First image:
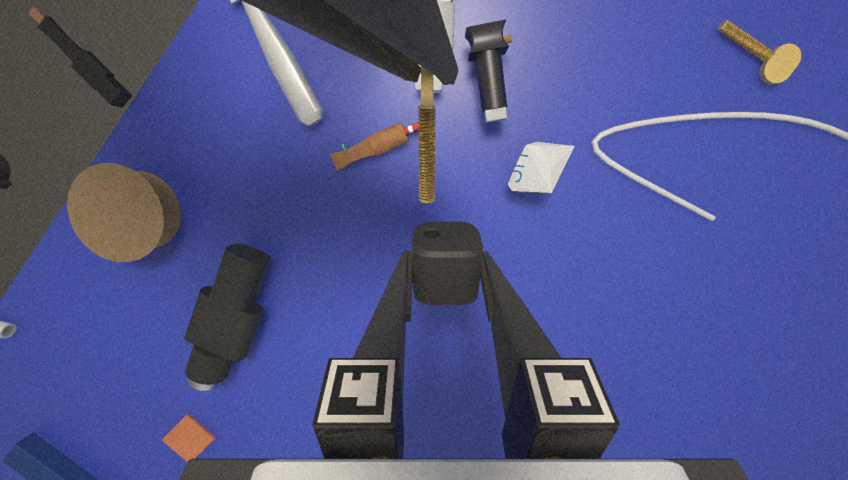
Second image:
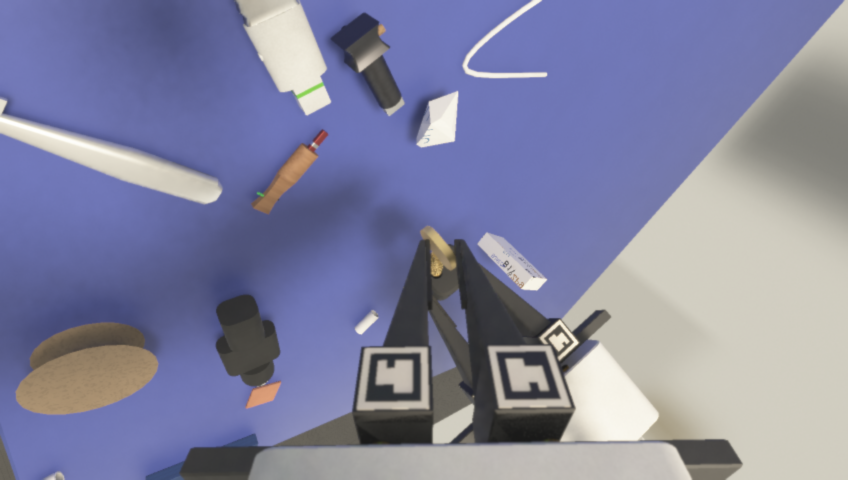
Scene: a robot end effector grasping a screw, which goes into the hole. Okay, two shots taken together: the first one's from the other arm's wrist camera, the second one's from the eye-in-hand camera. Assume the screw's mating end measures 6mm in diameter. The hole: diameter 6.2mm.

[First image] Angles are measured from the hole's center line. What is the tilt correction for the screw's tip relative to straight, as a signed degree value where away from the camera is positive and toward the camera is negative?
+3°

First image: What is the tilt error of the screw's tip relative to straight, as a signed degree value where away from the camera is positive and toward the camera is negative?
-3°

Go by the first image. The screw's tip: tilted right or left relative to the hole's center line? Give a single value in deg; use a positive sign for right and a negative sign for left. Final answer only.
0
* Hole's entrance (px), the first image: [432, 233]
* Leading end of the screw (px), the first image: [426, 200]
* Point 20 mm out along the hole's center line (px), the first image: [432, 184]
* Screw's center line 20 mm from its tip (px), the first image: [426, 144]
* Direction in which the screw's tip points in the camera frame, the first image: [0.00, 0.88, 0.48]
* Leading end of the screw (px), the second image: [435, 270]
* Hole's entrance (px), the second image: [436, 272]
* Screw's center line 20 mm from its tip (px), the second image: [437, 260]
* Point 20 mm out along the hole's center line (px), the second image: [439, 265]
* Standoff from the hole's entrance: 14.1 mm
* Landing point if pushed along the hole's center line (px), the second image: [433, 275]
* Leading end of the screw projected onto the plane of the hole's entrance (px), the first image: [426, 233]
